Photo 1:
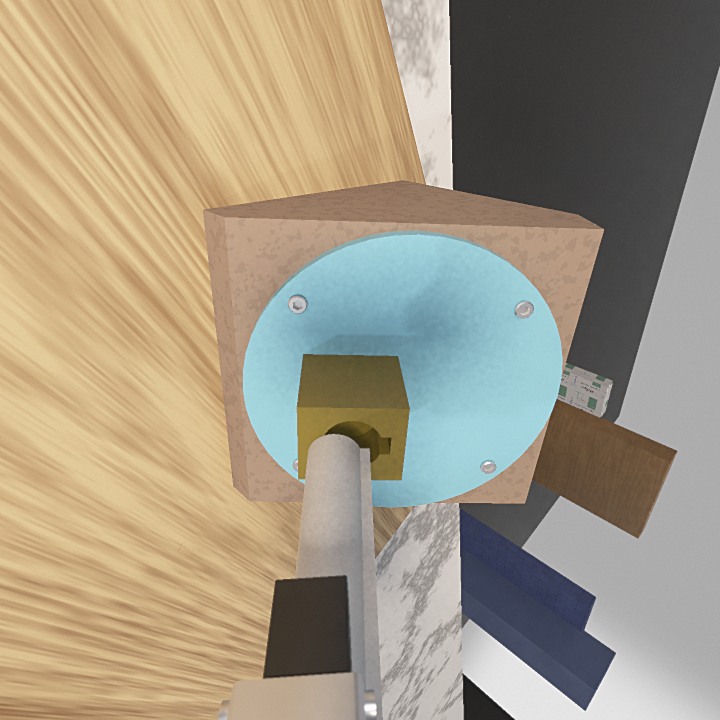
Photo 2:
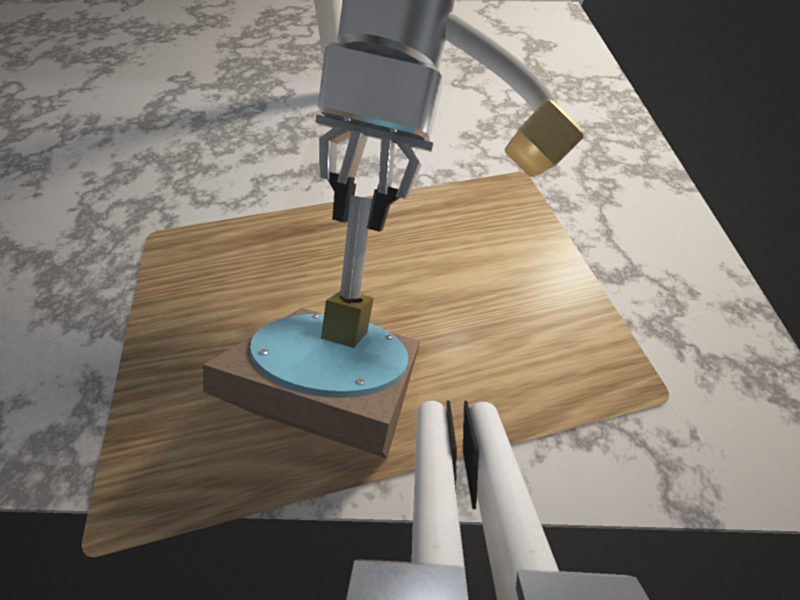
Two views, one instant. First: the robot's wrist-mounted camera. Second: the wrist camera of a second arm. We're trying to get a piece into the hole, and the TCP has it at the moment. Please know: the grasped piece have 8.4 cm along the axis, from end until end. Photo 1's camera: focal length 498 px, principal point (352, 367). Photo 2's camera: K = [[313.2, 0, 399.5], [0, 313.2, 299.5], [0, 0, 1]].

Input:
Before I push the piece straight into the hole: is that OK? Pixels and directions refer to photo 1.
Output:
No. Tilt the piece's tail end 3° towards the camera, pivoting on its tip. Twist it 4° clockwise, as seen from its tail end. Move the piece 5.9 mm right and 3.1 mm towards the camera. Then guide it straight in.

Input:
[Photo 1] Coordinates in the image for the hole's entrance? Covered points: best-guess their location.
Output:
(351, 445)

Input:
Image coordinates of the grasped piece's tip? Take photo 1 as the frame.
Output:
(334, 454)

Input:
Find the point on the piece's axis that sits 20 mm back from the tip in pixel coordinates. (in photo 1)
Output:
(332, 499)

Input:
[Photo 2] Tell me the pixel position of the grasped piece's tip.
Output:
(350, 295)

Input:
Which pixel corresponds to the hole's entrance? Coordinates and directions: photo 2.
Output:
(351, 298)

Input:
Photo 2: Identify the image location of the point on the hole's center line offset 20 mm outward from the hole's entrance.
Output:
(354, 276)

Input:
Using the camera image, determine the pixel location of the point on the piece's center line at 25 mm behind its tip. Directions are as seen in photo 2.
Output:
(353, 267)

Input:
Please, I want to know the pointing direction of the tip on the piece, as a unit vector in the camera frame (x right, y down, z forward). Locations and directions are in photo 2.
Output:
[-0.16, 0.95, 0.28]

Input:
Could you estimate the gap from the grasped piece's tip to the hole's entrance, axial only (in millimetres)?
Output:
0.6

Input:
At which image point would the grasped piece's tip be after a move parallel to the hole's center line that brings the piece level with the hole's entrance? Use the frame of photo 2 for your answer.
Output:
(349, 295)

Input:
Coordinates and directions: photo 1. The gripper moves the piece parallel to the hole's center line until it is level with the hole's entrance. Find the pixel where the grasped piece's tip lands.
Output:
(334, 453)

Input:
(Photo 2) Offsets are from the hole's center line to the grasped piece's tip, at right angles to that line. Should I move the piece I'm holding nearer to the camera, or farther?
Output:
I should move it nearer.

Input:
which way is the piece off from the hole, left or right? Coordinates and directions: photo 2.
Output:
left

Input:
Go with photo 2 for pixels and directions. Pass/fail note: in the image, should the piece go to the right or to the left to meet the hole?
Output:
To the right
